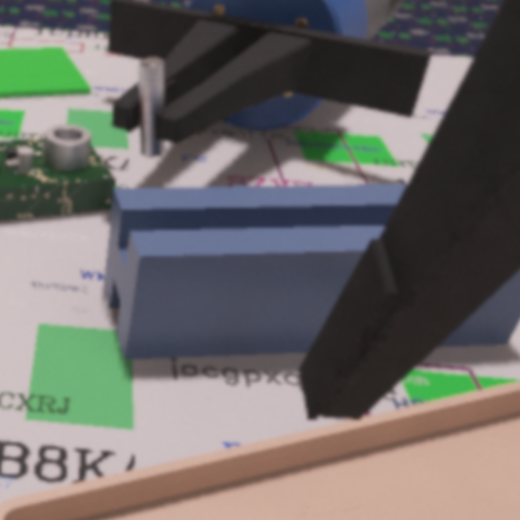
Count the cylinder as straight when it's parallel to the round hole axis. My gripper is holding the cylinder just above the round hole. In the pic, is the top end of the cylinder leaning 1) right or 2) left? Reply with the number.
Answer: 2
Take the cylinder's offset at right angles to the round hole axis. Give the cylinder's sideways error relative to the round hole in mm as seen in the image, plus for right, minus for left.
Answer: +29.5 mm
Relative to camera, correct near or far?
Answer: Far
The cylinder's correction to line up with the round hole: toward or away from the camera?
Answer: Away
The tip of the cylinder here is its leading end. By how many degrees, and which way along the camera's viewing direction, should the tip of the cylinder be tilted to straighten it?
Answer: 4.9° away from the camera
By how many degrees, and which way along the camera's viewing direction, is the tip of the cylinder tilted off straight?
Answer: 4.9° toward the camera
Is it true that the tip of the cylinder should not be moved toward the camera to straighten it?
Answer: Yes
